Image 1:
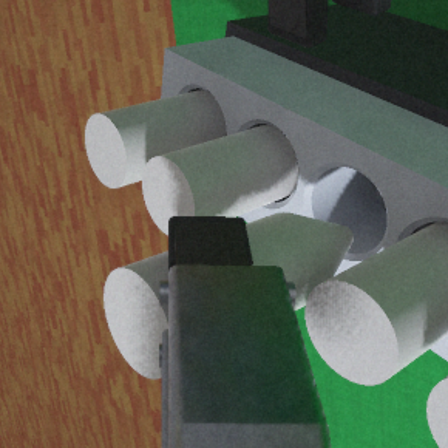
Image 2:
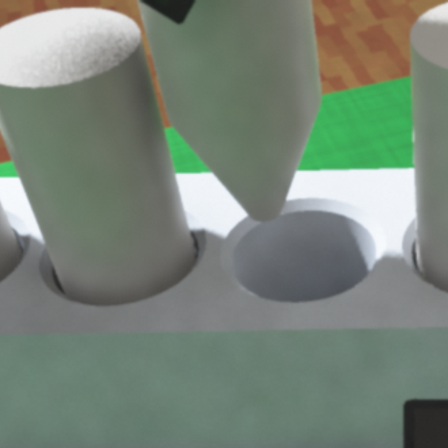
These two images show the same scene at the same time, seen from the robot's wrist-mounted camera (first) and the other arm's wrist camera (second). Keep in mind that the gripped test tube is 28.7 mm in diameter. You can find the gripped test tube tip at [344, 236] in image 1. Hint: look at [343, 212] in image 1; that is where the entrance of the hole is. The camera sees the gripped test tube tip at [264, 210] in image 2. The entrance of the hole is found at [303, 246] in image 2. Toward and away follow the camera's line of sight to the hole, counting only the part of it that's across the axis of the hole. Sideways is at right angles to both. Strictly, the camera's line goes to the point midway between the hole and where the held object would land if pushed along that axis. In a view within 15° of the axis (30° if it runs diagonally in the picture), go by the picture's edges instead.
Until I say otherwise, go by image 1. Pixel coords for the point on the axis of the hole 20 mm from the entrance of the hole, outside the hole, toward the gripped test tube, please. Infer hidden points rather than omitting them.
[304, 230]

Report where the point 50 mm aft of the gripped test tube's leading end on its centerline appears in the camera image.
[233, 282]

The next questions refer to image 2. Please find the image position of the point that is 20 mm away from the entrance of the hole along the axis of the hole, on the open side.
[291, 166]

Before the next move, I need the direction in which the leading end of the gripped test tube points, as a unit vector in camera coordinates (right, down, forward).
[0.03, 0.65, 0.76]

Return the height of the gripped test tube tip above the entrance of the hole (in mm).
7.8 mm

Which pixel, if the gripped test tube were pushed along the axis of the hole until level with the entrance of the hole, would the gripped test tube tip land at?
[270, 240]

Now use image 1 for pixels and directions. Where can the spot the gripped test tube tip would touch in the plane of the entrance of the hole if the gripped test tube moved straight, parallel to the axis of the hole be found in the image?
[359, 228]

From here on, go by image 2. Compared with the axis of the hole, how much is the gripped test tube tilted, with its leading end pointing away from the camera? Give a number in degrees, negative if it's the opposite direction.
+3

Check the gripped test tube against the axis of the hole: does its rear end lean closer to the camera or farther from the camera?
closer

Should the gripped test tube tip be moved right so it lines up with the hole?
yes

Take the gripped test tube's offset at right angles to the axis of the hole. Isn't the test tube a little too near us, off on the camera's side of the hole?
No
